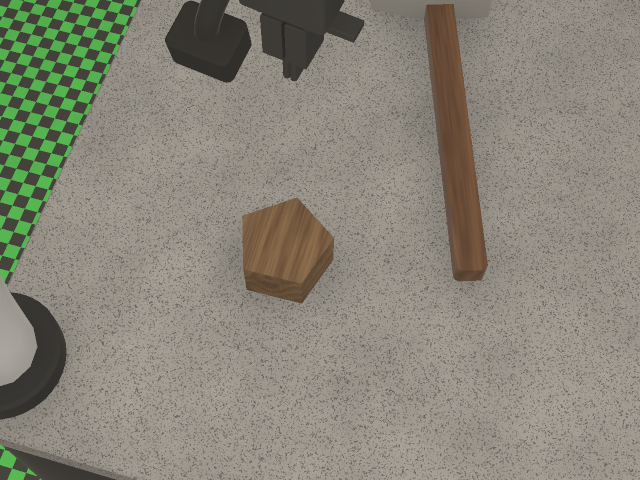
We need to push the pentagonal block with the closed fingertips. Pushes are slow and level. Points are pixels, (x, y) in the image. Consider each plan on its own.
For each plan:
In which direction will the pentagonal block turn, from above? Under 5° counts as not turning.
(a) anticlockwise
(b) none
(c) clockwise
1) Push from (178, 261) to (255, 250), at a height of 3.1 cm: b
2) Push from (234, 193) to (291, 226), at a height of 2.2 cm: c
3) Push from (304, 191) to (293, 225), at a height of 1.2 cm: b
